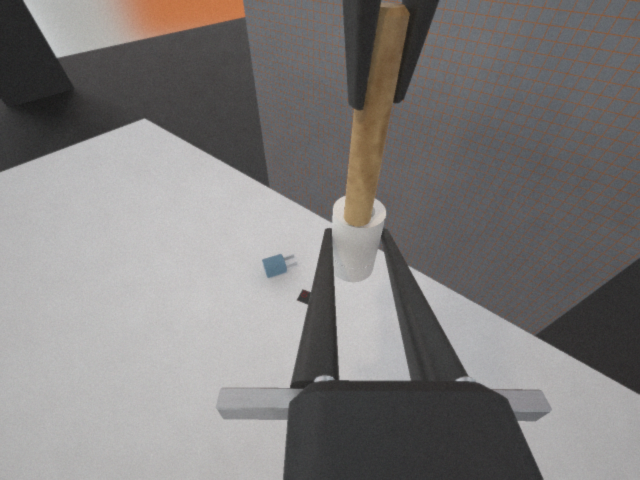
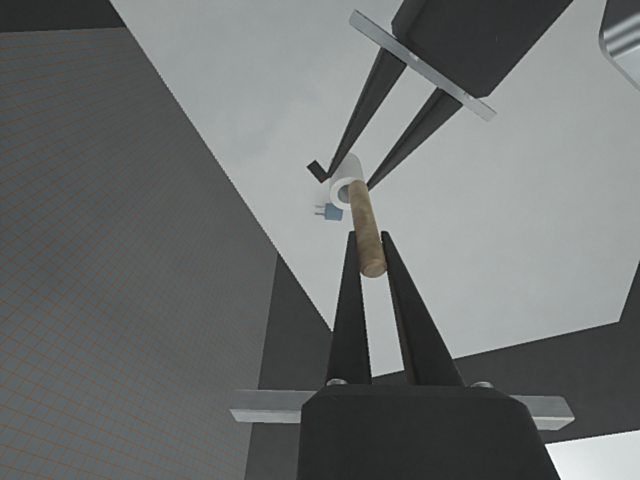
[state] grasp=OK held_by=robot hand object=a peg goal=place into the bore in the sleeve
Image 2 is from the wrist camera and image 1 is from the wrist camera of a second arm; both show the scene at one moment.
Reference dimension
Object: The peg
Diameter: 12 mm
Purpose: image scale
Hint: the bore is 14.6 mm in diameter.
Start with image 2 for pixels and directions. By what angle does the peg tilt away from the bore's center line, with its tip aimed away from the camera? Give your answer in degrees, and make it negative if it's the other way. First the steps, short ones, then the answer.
Tip at (357, 187)
50 mm back along its center line: (367, 236)
If it were straight, that would be at (367, 236)
The difference has a component of 0.0 px away from the camera
At about 1.53 px/mm, that's 0.0 / 1.53 = 0.0 mm
Its rear end leans asin(0.0 / 50) = 0° that way
Final answer: 0
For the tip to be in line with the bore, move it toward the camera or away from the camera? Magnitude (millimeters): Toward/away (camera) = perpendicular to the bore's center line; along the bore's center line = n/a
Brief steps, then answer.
Image 2: tip at (357, 187), bore at (348, 194)
Image 1: tip at (356, 219), bore at (359, 210)
Let g be the gap along the axis, d the offset away from image 2's camera, and s the offset to the right in image 2
s ≈ 6.2 mm
In image 2 it looks -3.5 mm out along the axis: 0.51 g + 0.86 d - 0.03 s = -3.5
In image 1 it looks -4.4 mm out along the axis: 0.78 g + 0.39 d - 0.5 s = -4.4
Solving: g = 0.4 mm, d = -4.1 mm
Final answer: away, 4.1 mm
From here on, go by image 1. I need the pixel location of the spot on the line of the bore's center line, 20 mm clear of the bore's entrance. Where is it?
(365, 172)
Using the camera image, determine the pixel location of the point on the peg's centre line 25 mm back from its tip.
(363, 170)
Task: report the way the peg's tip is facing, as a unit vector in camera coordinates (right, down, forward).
[-0.02, 0.70, 0.71]
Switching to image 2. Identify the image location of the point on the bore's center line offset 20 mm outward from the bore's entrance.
(351, 211)
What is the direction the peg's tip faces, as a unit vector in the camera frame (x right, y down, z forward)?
[0.00, -0.64, 0.77]
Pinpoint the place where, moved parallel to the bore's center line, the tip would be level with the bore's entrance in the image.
(357, 186)
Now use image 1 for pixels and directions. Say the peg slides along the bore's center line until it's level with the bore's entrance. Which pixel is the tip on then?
(356, 220)
